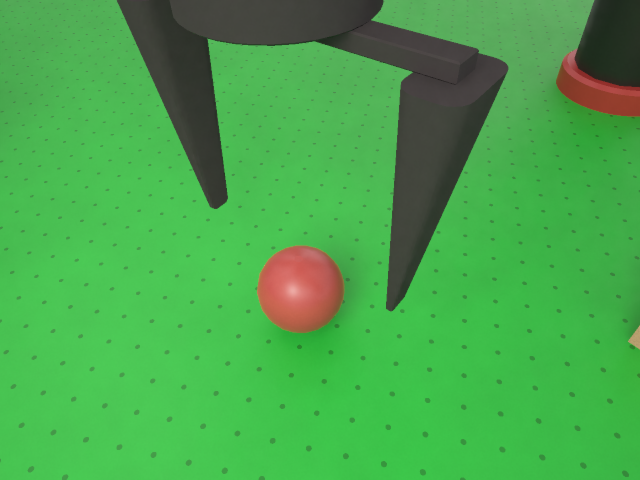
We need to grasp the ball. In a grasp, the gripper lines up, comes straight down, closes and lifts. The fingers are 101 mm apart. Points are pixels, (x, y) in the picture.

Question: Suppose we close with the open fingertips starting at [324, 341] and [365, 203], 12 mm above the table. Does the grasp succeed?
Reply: No
